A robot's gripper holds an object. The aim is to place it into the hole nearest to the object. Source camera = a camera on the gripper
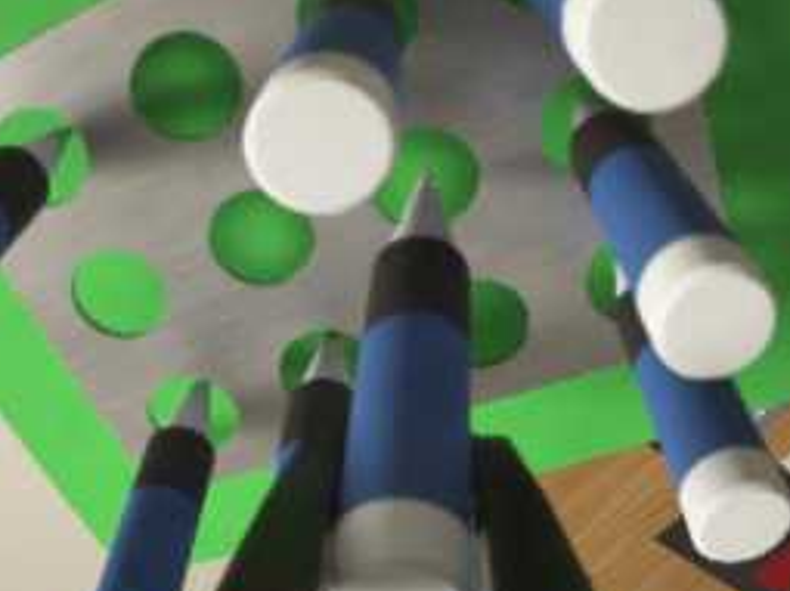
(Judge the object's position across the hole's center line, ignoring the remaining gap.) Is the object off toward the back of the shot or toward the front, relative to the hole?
Toward the front

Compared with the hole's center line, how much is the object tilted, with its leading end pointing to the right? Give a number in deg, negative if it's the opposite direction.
+4

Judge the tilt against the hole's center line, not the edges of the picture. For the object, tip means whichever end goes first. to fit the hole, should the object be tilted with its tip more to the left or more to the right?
left

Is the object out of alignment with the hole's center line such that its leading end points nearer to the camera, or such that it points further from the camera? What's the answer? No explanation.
Nearer

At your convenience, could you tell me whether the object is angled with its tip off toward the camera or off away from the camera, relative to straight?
Toward

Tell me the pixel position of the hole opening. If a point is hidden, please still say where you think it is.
(424, 181)

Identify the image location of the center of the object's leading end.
(427, 174)

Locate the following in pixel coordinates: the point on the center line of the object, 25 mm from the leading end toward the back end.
(423, 237)

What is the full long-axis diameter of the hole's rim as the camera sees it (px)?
114

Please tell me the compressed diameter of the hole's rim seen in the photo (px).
104

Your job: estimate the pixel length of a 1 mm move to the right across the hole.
4.6

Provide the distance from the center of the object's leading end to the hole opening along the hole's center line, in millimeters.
2

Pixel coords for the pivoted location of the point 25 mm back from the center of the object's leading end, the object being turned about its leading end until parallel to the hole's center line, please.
(430, 220)

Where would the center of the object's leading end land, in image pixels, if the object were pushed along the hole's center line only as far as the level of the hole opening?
(427, 171)
